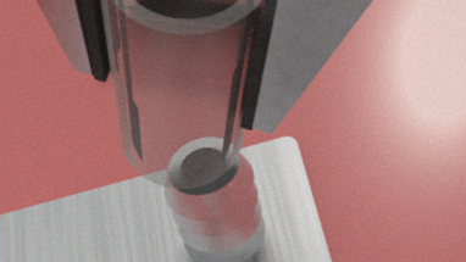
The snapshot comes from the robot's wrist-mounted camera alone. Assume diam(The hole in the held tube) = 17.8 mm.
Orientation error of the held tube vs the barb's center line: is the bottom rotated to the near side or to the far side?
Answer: far side
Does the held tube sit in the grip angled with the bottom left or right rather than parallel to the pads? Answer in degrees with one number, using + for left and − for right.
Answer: 0
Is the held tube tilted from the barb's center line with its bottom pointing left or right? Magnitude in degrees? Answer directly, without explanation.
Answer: left, 10°
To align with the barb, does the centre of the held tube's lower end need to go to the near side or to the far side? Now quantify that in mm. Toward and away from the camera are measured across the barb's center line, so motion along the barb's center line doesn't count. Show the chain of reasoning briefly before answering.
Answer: Bottom at [181, 132], barb at [203, 165]
Gap along the axis ≈ 7.3 mm
Pushed straight on, it lands at [190, 159]
Its miss has a component of 9.8 px to the far side
Scale that way ≈ 4.07 px/mm
Offset = 9.8 / 4.07 = 2.4 mm
Final answer: near side, 2.4 mm
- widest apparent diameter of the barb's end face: 74 px
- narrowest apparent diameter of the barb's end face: 55 px
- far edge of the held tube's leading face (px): [168, 78]
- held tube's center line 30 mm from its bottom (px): [184, 23]
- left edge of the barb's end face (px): [168, 177]
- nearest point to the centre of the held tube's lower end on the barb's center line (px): [194, 138]
